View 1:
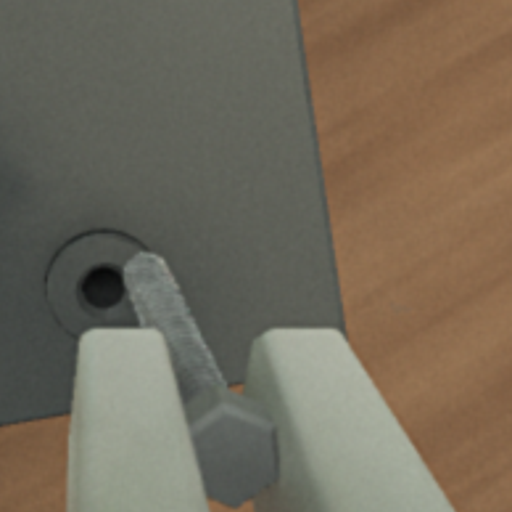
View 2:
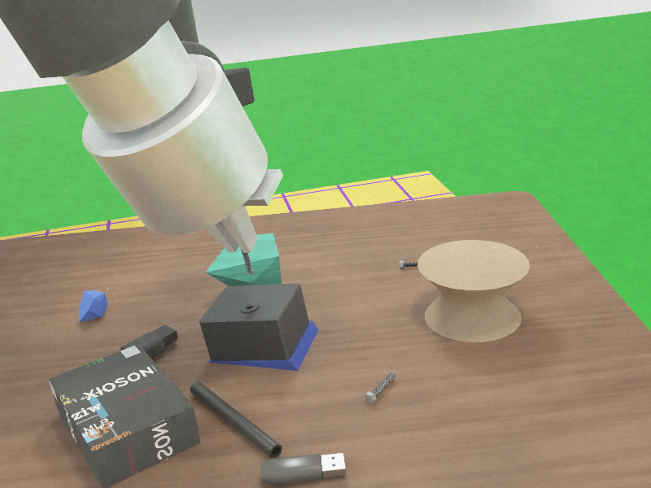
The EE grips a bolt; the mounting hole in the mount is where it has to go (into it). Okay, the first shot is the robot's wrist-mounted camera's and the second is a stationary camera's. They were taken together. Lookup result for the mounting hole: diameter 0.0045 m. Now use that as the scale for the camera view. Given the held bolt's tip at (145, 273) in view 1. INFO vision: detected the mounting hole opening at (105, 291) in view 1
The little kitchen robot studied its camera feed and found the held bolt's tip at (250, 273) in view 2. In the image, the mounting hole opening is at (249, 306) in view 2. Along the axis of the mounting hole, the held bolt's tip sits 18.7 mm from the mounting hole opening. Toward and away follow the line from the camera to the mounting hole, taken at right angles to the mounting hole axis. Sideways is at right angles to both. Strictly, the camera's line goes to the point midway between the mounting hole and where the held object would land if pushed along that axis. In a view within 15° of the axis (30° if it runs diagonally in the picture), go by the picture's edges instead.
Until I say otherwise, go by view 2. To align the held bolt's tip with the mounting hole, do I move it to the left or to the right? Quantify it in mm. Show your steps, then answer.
Tip at (250, 273), mounting hole at (249, 306)
Gap along the axis ≈ 18.7 mm
Pushed straight in, it lands at (257, 298)
Its miss has a component of 9.7 px to the right
Scale that way ≈ 1.56 px/mm
Offset = 9.7 / 1.56 = 6.2 mm
Answer: 6.2 mm left
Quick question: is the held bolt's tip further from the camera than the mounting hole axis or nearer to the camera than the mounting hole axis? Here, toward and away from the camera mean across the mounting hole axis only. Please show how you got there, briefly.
View 2: tip at (250, 273), mounting hole at (249, 306)
View 1: tip at (145, 273), mounting hole at (105, 291)
Let g be the gap along the axis, d the offset away from view 2's camera, and s the offset to the right in view 2
s ≈ 6.2 mm
In view 2 it looks 20.4 mm out along the axis: 0.9 g + 0.45 d = 20.4
In view 1 it looks -0.1 mm out along the axis: 0.45 g - 0.86 d - 0.24 s = -0.1
Solving: g = 18.6 mm, d = 8.1 mm
Answer: Further
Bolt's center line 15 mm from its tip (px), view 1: (185, 361)
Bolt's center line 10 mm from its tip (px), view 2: (246, 259)
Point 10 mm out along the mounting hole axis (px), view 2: (245, 293)
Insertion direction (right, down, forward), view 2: [0.19, 0.90, 0.39]
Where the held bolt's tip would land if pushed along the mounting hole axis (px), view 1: (105, 195)
